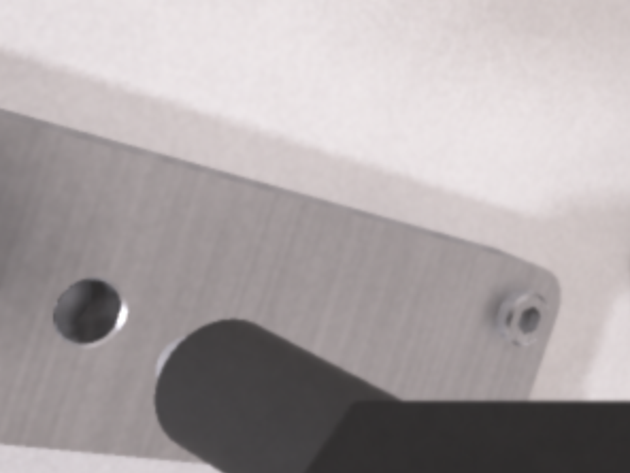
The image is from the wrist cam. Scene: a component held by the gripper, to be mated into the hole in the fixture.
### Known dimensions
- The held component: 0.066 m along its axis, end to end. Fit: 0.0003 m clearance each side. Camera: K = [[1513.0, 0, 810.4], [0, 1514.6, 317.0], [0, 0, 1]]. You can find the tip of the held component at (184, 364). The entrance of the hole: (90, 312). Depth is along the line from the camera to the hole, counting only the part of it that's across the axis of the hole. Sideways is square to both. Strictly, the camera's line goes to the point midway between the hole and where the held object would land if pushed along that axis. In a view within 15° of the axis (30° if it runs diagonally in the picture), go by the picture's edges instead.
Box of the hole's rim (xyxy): [57, 280, 123, 344]
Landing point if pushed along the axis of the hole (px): (92, 312)
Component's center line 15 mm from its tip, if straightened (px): (302, 432)
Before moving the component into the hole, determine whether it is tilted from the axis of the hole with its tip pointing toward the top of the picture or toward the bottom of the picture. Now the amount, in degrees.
0°
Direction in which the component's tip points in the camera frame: [-0.77, -0.29, 0.57]
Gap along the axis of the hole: 14 mm
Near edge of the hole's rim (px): (63, 297)
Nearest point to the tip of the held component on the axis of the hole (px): (182, 365)
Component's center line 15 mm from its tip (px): (302, 432)
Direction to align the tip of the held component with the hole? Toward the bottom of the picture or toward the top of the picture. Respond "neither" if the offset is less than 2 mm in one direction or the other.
neither
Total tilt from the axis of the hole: 0°
